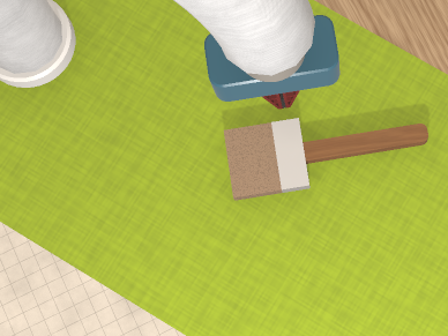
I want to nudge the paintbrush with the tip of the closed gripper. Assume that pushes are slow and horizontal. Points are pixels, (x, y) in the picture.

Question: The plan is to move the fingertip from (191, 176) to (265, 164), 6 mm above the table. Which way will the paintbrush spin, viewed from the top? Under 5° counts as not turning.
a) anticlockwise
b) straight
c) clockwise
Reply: b
